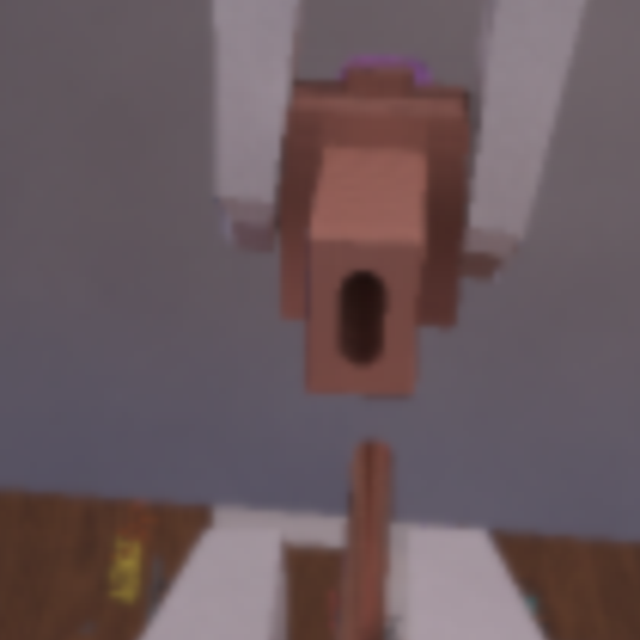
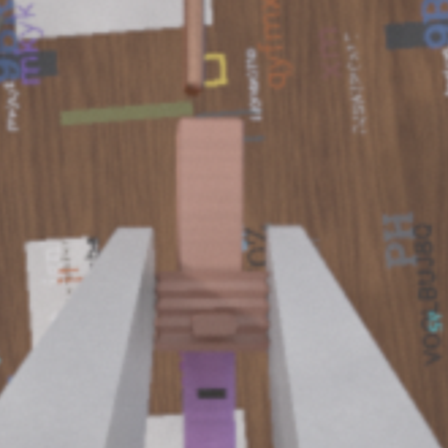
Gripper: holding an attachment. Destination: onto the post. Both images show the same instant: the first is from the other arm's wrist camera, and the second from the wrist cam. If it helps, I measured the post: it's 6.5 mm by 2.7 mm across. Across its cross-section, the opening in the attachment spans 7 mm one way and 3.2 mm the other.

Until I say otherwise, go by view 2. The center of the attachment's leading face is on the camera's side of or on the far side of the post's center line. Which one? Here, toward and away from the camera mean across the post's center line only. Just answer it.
Camera's side
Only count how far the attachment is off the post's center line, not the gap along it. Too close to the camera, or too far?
Too close.
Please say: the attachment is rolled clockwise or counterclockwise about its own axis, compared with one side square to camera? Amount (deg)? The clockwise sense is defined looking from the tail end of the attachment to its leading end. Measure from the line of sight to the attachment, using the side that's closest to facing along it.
Clockwise, 3.9°
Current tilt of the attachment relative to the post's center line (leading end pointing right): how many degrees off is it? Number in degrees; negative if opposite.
0.0
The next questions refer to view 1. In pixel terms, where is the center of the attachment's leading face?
[362, 319]
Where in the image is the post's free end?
[372, 478]
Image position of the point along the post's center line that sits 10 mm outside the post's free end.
[378, 414]
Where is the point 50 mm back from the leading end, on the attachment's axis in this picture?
[385, 101]
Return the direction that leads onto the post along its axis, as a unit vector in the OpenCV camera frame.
[-0.05, 0.49, -0.87]
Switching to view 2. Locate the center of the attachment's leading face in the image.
[207, 127]
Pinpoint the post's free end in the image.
[194, 92]
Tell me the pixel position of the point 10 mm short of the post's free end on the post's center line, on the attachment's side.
[194, 163]
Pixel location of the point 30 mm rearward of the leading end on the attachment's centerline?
[208, 362]
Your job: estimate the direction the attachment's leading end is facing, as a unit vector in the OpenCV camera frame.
[0.00, -1.00, 0.09]
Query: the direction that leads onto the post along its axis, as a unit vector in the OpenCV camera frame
[0.00, -1.00, 0.09]
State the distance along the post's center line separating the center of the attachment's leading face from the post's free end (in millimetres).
7 mm
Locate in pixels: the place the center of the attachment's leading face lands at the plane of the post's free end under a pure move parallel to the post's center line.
[207, 77]
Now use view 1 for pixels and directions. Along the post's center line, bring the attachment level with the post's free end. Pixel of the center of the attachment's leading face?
[357, 358]
